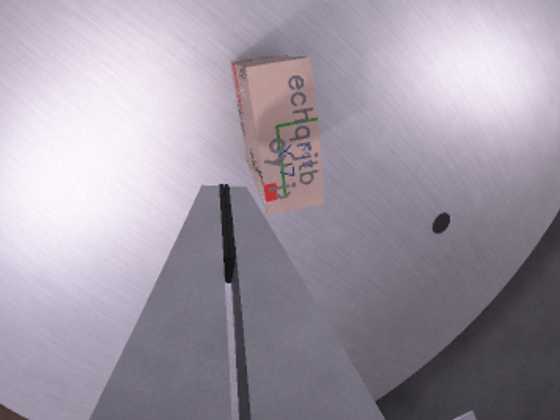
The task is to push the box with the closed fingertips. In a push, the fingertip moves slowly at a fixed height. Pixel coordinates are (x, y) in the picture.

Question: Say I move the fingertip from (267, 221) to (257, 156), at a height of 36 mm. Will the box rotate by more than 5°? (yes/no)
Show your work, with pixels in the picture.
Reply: In the picture, it goes mostly up.
The center of mass is at (271, 122).
The push's line passes left of the center of mass.
Pushing up, left of the center of mass, turns it clockwise.
Answer: yes
